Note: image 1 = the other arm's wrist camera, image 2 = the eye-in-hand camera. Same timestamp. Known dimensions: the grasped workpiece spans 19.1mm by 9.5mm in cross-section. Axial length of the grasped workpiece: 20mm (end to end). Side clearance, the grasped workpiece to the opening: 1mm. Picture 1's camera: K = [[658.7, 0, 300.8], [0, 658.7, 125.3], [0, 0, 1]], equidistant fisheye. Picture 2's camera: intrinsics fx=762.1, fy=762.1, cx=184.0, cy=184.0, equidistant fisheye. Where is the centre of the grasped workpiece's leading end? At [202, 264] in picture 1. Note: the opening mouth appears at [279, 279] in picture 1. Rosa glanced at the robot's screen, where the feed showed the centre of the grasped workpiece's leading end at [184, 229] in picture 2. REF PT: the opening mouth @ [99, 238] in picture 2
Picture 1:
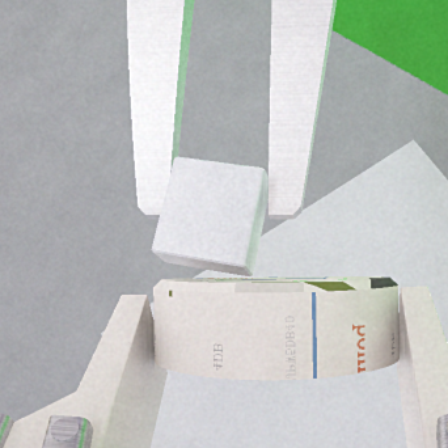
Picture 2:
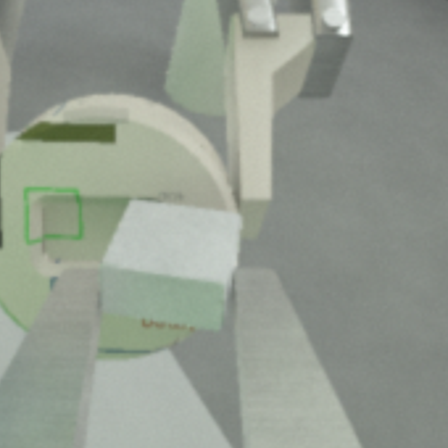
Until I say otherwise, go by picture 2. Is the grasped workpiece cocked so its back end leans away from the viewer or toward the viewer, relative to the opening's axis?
away
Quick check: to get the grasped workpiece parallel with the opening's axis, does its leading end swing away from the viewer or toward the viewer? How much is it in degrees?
away, 14°
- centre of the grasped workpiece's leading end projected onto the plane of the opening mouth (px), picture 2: [184, 223]
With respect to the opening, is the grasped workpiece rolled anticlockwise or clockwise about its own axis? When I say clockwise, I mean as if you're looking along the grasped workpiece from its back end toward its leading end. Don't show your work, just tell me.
clockwise
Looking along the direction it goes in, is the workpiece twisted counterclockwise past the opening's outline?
No.
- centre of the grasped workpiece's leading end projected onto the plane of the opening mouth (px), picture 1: [202, 280]
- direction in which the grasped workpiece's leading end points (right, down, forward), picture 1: [-0.17, 0.90, -0.41]
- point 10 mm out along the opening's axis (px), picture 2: [93, 258]
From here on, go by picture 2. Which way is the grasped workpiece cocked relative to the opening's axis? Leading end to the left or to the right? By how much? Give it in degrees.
right, 8°
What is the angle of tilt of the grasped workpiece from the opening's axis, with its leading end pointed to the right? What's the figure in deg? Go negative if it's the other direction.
8
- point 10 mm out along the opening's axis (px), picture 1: [278, 229]
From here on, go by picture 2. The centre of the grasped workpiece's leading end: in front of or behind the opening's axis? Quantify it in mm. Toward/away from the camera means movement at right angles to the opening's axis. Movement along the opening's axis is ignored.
in front, 5.0 mm
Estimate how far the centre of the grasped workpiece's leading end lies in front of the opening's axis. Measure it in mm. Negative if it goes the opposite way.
5.0
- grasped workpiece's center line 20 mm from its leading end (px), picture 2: [161, 298]
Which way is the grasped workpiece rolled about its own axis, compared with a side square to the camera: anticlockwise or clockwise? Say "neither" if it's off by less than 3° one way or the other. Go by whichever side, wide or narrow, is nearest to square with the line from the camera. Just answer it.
anticlockwise
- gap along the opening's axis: 3.0 mm
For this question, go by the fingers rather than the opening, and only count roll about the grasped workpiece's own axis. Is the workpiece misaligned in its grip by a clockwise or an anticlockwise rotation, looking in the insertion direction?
Clockwise
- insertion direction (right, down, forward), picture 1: [0.02, 0.98, -0.21]
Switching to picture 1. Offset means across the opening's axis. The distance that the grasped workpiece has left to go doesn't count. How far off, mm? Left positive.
15.1 mm
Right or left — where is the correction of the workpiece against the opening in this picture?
Right
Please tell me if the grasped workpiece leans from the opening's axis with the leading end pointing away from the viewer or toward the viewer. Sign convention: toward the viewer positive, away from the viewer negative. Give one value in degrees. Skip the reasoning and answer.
11
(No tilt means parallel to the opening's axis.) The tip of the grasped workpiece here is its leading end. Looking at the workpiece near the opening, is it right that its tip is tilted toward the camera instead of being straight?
Yes
